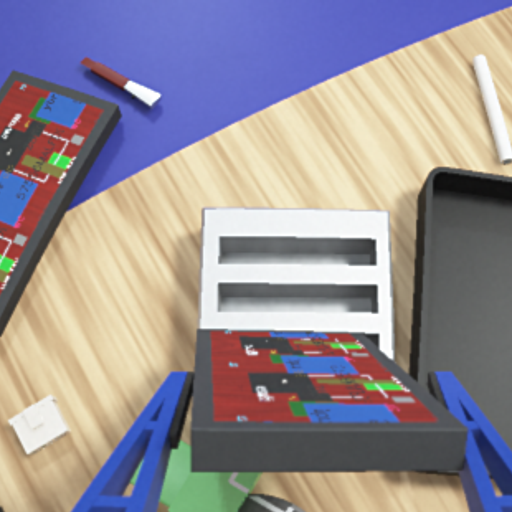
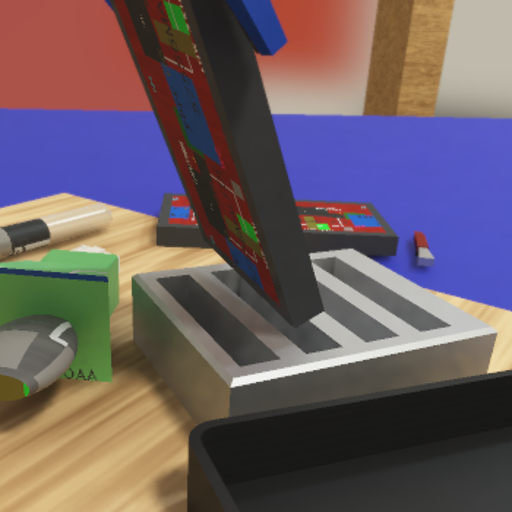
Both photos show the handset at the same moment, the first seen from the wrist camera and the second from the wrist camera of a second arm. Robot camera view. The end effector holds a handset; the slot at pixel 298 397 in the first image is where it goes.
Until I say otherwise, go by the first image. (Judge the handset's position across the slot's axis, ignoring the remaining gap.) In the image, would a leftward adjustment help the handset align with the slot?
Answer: No

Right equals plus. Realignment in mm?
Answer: 7.2 mm

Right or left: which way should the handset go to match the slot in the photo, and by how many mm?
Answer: Right, 7.2 mm

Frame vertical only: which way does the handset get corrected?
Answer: Toward the bottom

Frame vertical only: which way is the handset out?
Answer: Toward the top

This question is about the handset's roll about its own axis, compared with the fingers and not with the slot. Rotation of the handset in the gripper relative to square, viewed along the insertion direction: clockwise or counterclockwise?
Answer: Clockwise

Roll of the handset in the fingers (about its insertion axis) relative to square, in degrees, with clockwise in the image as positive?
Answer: 3°

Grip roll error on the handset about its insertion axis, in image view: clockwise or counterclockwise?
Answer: clockwise

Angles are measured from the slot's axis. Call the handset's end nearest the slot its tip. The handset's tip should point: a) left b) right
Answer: b

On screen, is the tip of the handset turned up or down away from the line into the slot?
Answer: up
